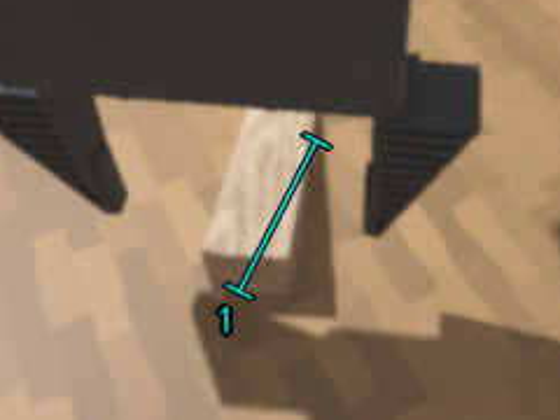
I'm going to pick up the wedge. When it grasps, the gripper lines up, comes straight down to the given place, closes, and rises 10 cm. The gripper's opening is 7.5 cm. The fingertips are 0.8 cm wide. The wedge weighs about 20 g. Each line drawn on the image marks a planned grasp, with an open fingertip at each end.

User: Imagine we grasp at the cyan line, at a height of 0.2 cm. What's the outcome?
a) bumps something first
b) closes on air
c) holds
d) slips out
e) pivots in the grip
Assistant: a
